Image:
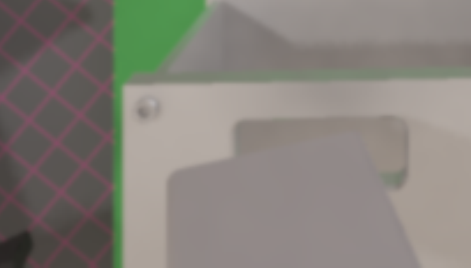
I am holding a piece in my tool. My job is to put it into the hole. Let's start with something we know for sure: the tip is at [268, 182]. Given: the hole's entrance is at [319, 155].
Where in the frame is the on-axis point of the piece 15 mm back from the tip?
[278, 228]
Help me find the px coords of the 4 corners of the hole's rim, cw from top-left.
[233, 122], [405, 118], [405, 187], [233, 191]
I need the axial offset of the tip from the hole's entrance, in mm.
22
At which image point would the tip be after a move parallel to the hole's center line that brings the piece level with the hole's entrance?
[289, 126]
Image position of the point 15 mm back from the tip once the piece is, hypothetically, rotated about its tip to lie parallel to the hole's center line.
[250, 230]
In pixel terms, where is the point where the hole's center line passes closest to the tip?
[302, 215]
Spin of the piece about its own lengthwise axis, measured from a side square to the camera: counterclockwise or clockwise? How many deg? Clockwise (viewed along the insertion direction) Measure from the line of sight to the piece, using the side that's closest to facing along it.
11° clockwise
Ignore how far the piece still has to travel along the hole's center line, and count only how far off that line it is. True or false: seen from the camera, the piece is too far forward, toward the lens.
True
